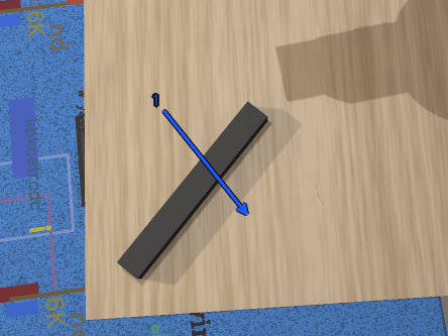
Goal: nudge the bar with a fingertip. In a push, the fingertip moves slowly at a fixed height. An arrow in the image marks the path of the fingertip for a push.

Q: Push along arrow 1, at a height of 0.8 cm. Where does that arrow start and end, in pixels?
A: From [164, 111] to [246, 213]

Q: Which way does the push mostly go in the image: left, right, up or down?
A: down

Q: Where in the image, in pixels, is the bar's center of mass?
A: [195, 189]

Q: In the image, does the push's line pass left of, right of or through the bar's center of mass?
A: Right of it

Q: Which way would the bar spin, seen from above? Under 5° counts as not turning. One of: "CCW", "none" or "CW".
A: CW
